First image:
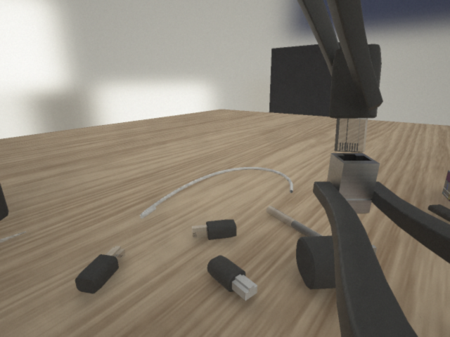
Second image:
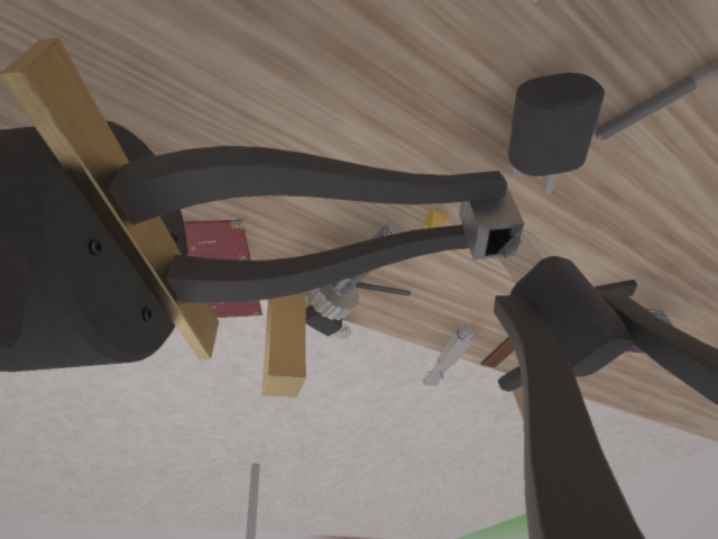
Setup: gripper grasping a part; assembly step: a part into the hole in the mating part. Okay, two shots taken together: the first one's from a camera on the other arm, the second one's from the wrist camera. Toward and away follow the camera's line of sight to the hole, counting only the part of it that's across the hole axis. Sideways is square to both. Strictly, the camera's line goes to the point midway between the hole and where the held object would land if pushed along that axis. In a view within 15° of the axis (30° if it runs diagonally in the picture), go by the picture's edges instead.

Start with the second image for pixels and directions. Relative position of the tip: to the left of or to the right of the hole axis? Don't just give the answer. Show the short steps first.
Tip at (514, 243), hole at (497, 242)
Gap along the axis ≈ 1.4 mm
Pushed straight in, it lands at (513, 240)
Its miss has a component of 14.8 px right
Scale that way ≈ 3.28 px/mm
Offset = 14.8 / 3.28 = 4.5 mm
So: Right

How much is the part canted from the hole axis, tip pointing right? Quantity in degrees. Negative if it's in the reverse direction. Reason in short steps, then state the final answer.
Tip at (514, 243)
30 mm back along its center line: (569, 317)
If it were straight, that would be at (546, 320)
The difference has a component of 22.9 px right
At about 3.92 px/mm, that's 22.9 / 3.92 = 5.8 mm
Its back end leans asin(5.8 / 30) = 11° that way, so its tip points left
So: -11

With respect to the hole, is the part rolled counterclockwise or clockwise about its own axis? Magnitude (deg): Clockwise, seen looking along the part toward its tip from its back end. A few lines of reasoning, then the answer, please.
Across its tip, its midline runs from (502, 256) to (526, 230)
Matched to the hole, that would run from (510, 256) to (517, 230)
So it's rolled about 34° clockwise
So: Clockwise, 34 deg
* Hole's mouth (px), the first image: (354, 158)
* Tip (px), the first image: (349, 151)
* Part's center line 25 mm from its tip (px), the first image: (354, 94)
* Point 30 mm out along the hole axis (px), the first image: (366, 85)
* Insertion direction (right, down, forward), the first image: [0.00, 0.94, 0.35]
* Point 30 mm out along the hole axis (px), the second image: (526, 318)
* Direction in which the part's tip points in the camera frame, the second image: [-0.27, -0.71, 0.65]
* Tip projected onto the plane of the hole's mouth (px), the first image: (349, 154)

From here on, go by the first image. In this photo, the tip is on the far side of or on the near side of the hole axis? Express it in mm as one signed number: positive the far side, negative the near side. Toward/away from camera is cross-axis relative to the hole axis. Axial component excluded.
4.4
